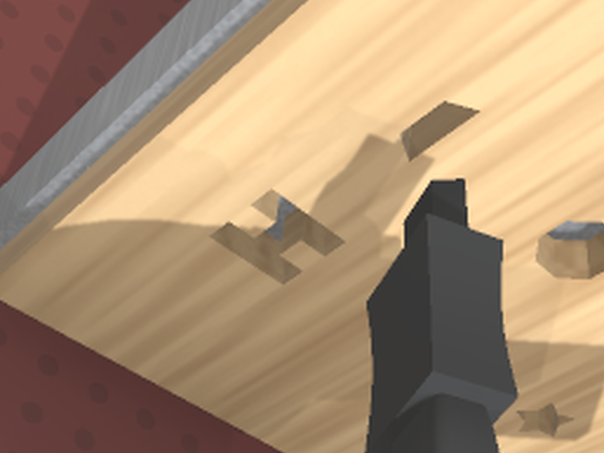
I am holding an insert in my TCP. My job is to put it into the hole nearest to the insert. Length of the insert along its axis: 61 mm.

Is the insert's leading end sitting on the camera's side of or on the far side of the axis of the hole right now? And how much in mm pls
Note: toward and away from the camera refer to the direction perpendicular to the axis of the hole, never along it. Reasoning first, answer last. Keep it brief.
Tip at (430, 204), hole at (433, 127)
Gap along the axis ≈ 11.4 mm
Pushed straight in, it lands at (432, 127)
Its miss has a component of 0.1 px towards the camera
Scale that way ≈ 7.5 px/mm
Offset = 0.1 / 7.5 = 0.0 mm
=> 0.0 mm

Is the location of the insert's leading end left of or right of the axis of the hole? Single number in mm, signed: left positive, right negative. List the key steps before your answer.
Tip at (430, 204), hole at (433, 127)
Gap along the axis ≈ 11.4 mm
Pushed straight in, it lands at (432, 127)
Its miss has a component of 0.2 px left
Scale that way ≈ 9.58 px/mm
Offset = 0.2 / 9.58 = 0.0 mm
=> 0.0

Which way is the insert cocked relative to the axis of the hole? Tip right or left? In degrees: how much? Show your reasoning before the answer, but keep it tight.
Tip at (430, 204)
20 mm back along its center line: (436, 362)
If it were straight, that would be at (423, 366)
The difference has a component of 12.2 px right
At about 11.47 px/mm, that's 12.2 / 11.47 = 1.1 mm
Its tail end leans asin(1.1 / 20) = 3° that way, so its tip points left
=> left, 3°

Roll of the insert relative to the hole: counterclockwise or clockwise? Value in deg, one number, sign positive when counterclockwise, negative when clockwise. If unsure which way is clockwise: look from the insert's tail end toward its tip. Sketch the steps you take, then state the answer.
Across its tip, its midline runs from (417, 200) to (442, 209)
Matched to the hole, that would run from (420, 197) to (439, 212)
So it's rolled about 20° counterclockwise
=> +20
